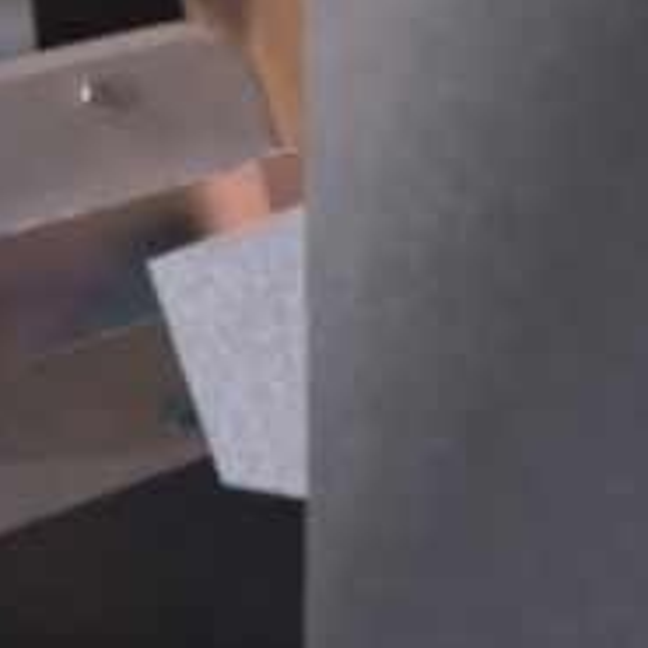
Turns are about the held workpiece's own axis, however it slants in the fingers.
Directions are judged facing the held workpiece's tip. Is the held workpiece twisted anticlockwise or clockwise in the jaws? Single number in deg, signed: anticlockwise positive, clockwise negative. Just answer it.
-20

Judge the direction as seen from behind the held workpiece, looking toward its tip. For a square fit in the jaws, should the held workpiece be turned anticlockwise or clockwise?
clockwise

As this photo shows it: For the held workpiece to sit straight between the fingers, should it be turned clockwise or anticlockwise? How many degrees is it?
clockwise, 20°
